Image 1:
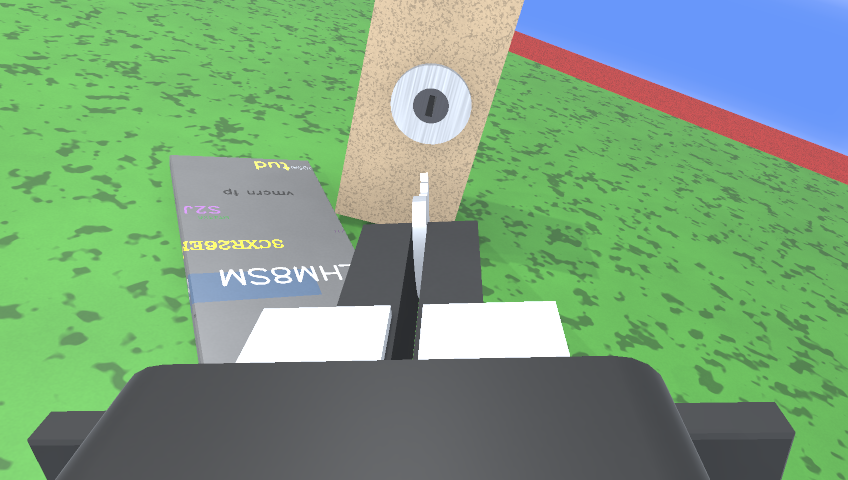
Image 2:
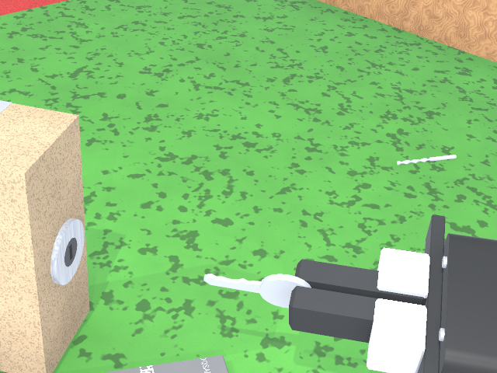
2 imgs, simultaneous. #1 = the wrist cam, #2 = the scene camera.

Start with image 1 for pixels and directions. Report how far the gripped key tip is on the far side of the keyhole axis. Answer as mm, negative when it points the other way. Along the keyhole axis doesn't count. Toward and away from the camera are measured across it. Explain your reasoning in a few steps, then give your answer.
Image 1: tip at (424, 177), keyhole at (430, 106)
Image 2: tip at (204, 277), keyhole at (70, 252)
Let g be the gap along the axis, d the offset away from image 1's camera, and s the offset to the right in image 1
s ≈ 1.8 mm
In image 1 it looks 19.3 mm out along the axis: 0.31 g + 0.95 d - 0.01 s = 19.3
In image 2 it looks 57.7 mm out along the axis: 0.94 g + 0.25 d + 0.24 s = 57.7
Solving: g = 60.8 mm, d = 0.5 mm
=> 0.5

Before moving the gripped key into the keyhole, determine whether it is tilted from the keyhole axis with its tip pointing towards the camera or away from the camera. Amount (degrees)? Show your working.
Tip at (424, 177)
30 mm back along its center line: (423, 232)
If it were straight, that would be at (416, 231)
The difference has a component of 0.5 px away from the camera
At about 3.71 px/mm, that's 0.5 / 3.71 = 0.1 mm
Its rear end leans asin(0.1 / 30) = 0° that way
=> 0°

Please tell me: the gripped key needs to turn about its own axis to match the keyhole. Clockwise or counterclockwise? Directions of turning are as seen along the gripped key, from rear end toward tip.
Clockwise

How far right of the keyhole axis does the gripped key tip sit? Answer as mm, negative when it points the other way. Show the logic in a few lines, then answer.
Tip at (424, 177), keyhole at (430, 106)
Gap along the axis ≈ 60.9 mm
Pushed straight in, it lands at (435, 108)
Its miss has a component of 5.0 px right
Scale that way ≈ 2.73 px/mm
Offset = 5.0 / 2.73 = 1.8 mm
=> 1.8

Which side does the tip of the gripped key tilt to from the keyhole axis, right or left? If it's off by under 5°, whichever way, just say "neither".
neither

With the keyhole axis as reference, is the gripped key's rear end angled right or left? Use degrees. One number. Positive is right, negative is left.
3
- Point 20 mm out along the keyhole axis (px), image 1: (427, 124)
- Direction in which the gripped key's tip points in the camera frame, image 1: [0.01, -0.52, 0.85]
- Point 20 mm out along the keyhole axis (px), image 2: (113, 261)
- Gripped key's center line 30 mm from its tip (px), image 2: (272, 289)
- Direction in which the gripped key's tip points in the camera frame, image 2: [-0.98, -0.16, 0.08]
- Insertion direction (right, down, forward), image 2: [-0.97, -0.18, 0.13]
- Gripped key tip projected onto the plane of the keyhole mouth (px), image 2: (72, 250)

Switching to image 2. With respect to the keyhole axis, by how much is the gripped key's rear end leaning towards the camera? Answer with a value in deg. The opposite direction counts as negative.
-2

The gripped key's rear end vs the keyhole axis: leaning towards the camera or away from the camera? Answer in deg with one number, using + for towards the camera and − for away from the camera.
-2

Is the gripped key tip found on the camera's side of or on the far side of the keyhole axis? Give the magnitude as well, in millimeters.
Far side, 1.7 mm
